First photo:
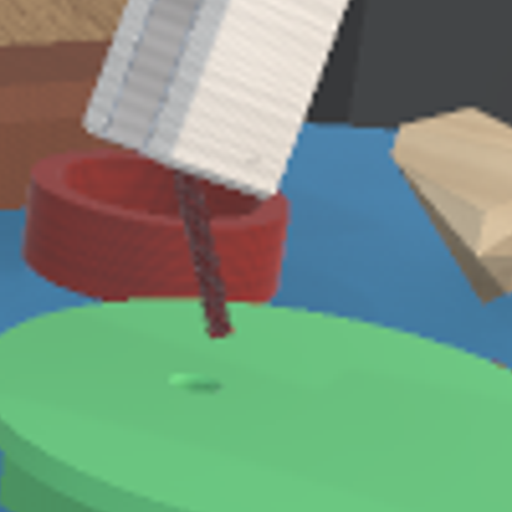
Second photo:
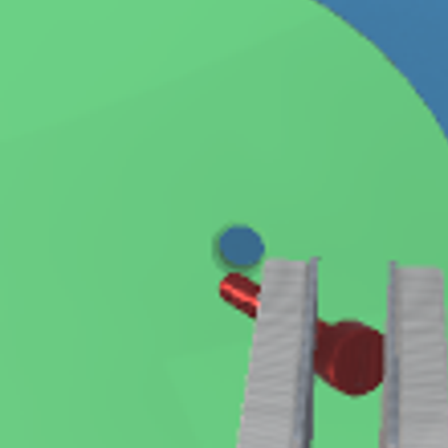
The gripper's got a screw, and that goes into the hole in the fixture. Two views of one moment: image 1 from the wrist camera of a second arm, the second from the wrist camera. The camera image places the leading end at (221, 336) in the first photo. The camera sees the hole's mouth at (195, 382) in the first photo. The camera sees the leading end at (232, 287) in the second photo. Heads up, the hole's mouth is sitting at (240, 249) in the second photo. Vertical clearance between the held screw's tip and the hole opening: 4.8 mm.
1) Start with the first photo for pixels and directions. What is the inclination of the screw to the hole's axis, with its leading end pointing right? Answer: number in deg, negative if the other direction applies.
20.6
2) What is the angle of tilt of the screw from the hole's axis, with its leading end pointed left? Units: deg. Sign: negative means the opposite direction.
-20.6
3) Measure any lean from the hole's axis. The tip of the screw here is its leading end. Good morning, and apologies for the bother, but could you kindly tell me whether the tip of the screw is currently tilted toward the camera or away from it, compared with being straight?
Toward
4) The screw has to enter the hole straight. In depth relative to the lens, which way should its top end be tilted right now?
Toward the lens
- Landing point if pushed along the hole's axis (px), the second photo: (237, 275)
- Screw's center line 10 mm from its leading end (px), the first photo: (200, 241)
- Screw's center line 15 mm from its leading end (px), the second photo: (315, 336)
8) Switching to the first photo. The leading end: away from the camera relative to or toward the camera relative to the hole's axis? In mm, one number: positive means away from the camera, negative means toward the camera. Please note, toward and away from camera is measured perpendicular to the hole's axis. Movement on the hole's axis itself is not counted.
1.7
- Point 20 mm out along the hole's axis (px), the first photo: (223, 195)
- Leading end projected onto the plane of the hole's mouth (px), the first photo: (214, 380)
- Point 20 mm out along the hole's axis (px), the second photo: (220, 302)
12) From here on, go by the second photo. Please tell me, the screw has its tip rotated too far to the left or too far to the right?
Too far to the left.
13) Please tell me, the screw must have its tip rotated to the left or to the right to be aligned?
To the right.
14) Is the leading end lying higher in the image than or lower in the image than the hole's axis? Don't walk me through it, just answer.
Lower
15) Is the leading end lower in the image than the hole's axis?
Yes
